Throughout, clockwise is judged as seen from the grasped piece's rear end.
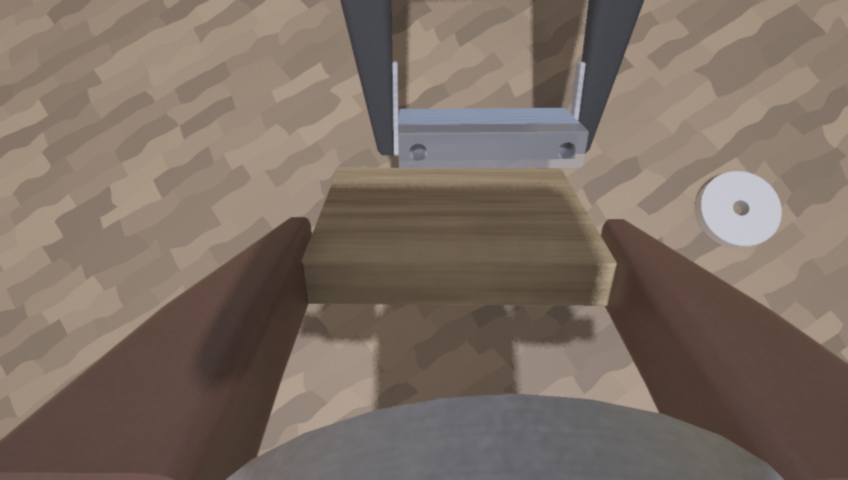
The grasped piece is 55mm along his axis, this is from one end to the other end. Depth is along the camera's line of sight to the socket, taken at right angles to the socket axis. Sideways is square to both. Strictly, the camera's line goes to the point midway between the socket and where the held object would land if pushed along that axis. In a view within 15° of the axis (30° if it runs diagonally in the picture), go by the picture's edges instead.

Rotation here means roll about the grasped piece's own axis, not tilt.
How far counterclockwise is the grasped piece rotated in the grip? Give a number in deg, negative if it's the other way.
0
